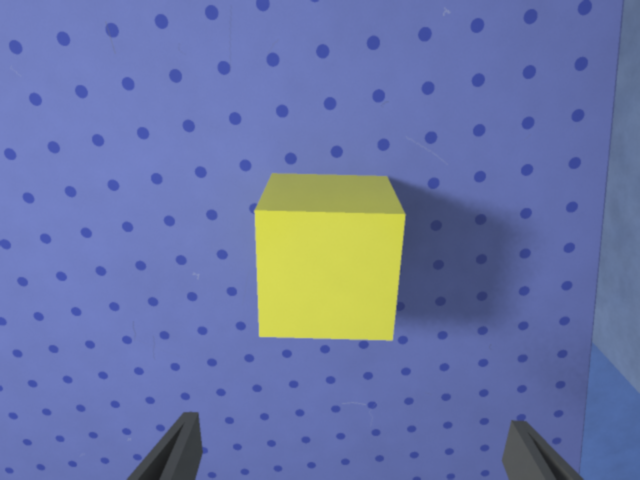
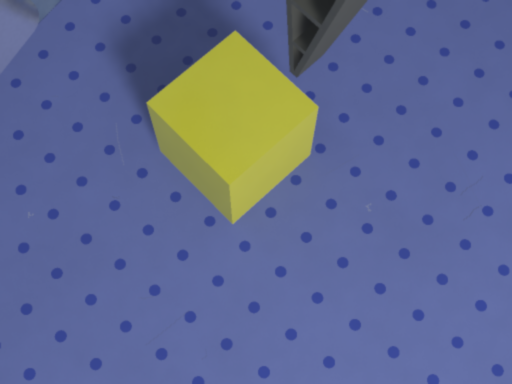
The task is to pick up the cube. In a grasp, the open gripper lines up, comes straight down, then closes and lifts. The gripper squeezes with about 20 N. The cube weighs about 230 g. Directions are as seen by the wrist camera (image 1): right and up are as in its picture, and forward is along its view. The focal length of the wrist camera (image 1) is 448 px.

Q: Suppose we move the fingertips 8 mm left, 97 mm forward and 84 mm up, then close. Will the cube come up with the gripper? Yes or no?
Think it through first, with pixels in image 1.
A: Open fingertips: [236, 183] and [410, 187]
Their height above the table: 22 mm
Way in: clear.
The fingers overlap it by 41 mm from their tips.
Width at the pads: 63 mm
Once gripped, the pads press on it head-on.
Weight: about 230 g
Center of mass: [327, 250], 31 mm horizontally from the middle of where it's gripped
The pads can hold that.
Answer: Yes

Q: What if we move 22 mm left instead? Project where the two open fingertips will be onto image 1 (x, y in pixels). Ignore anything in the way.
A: [124, 432] and [429, 440]
